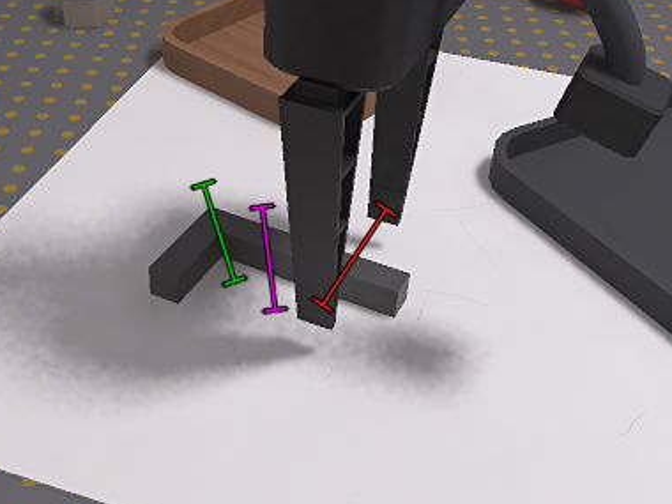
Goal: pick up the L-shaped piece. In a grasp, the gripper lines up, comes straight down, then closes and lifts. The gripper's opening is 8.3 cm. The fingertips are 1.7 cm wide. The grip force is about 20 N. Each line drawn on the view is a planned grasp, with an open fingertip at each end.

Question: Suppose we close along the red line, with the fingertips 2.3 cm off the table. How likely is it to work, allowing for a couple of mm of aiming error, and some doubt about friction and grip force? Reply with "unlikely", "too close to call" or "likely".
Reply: unlikely
